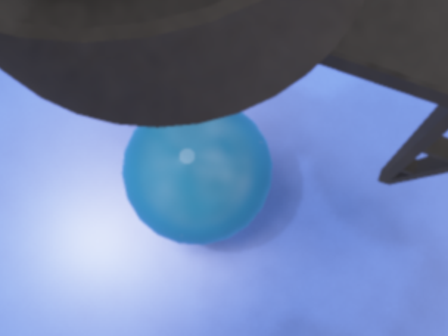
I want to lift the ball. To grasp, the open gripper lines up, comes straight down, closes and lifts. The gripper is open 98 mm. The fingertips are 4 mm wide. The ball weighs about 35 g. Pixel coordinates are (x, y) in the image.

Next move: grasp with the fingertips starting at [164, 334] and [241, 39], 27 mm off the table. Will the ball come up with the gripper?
Yes
